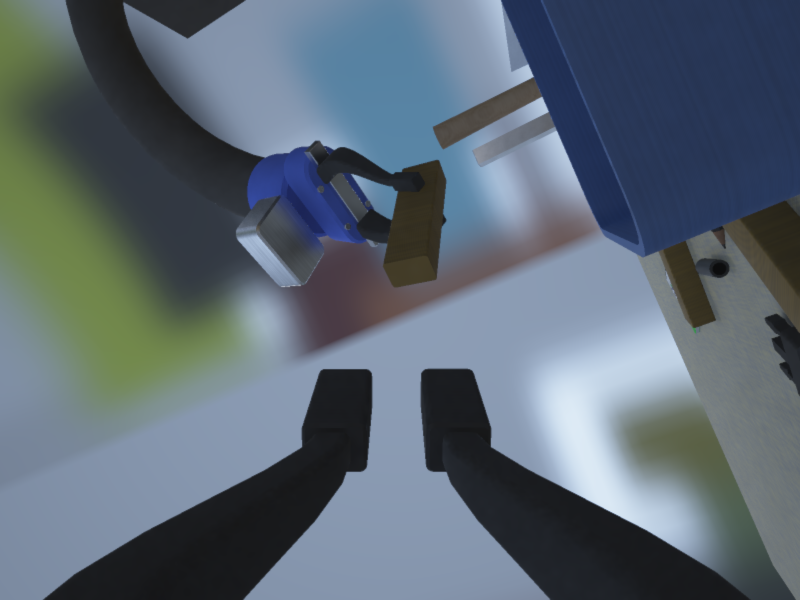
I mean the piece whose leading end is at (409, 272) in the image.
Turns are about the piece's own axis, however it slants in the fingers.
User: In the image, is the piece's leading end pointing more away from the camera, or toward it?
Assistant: Toward

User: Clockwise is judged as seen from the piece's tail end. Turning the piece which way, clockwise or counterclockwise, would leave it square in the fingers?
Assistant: Clockwise

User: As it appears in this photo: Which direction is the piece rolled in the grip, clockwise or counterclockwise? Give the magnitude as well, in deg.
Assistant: Clockwise, 8°
